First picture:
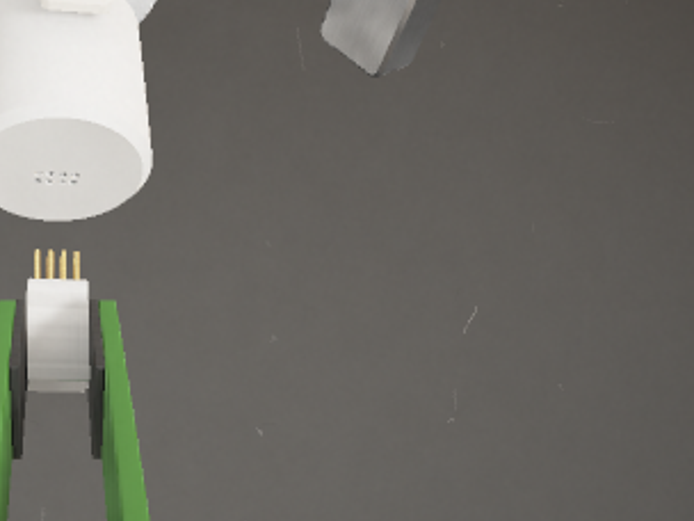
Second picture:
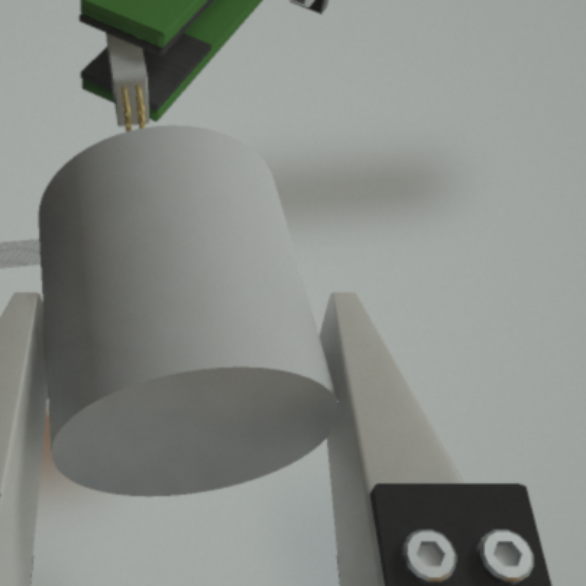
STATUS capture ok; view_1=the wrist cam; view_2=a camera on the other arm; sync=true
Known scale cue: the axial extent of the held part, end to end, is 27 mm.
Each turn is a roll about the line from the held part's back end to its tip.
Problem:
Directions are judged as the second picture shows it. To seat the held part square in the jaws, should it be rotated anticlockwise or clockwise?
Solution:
Clockwise
